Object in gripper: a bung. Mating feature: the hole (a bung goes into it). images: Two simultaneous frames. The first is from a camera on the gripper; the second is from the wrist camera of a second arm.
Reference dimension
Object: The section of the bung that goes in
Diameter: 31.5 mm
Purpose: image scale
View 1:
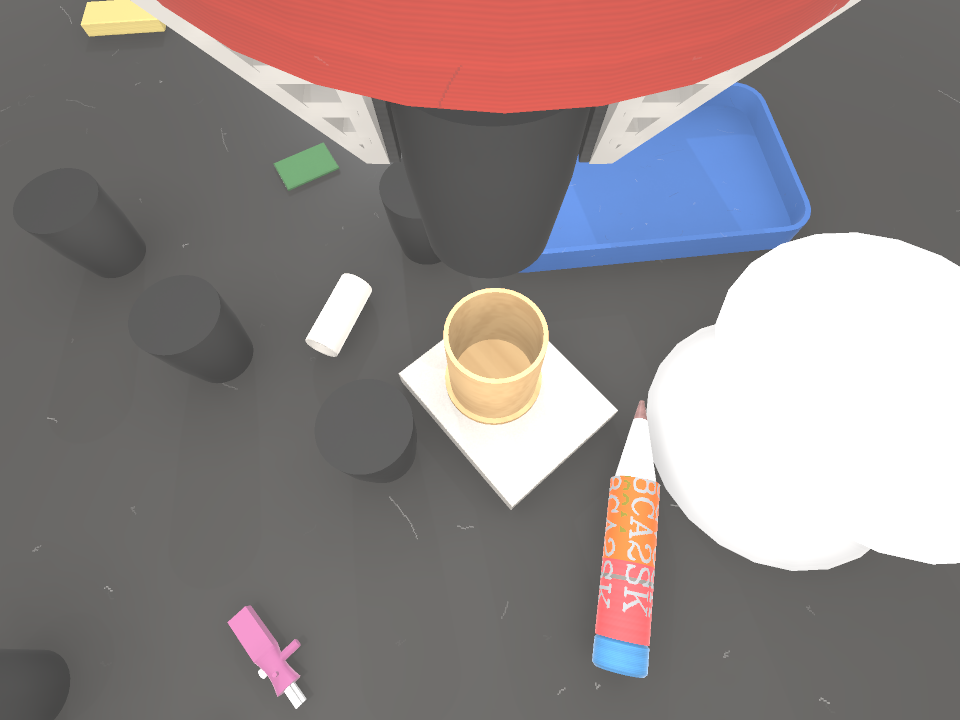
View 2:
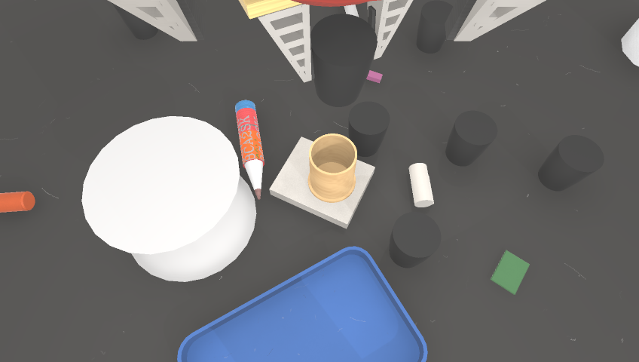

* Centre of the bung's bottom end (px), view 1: (488, 229)
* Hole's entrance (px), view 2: (333, 153)
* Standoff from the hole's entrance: 64.4 mm
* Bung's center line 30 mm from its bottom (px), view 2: (342, 52)
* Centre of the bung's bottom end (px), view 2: (337, 88)

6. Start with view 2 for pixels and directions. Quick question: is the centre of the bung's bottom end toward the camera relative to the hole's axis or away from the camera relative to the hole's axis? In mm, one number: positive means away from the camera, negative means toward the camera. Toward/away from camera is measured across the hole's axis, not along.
+5.7

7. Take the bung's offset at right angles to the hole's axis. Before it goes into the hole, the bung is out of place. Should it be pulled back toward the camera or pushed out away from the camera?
Pulled back
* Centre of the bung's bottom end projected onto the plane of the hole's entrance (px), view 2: (334, 147)
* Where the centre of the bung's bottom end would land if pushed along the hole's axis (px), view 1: (485, 346)
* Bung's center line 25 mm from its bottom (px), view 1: (489, 133)

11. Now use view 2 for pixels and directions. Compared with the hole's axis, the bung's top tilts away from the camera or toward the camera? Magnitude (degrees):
Toward, 5°

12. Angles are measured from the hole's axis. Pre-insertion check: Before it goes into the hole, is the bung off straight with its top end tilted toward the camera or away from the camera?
Its top end is tilted 5° toward the camera.
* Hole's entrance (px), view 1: (496, 333)
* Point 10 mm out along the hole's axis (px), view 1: (496, 320)

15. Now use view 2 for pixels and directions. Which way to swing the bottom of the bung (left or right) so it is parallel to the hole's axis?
Right

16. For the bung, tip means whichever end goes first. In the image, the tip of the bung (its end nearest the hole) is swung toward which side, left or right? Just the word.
left
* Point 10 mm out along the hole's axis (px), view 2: (333, 146)
